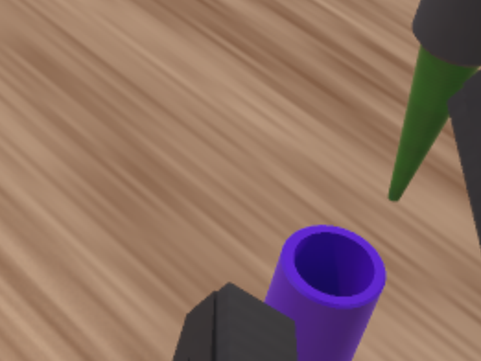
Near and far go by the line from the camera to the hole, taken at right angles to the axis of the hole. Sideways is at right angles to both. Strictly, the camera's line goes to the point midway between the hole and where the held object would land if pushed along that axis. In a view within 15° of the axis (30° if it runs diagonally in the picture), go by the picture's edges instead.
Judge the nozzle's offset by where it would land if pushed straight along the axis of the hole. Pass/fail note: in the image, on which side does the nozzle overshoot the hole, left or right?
Right

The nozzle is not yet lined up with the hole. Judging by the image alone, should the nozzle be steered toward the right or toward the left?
Toward the left

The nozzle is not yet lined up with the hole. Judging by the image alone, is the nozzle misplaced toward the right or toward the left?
Toward the right

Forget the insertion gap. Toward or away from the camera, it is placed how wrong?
Too far away from the camera

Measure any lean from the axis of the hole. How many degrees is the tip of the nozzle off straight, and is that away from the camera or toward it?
6.0°, toward the camera

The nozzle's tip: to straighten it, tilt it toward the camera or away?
Away, by 6.0°.
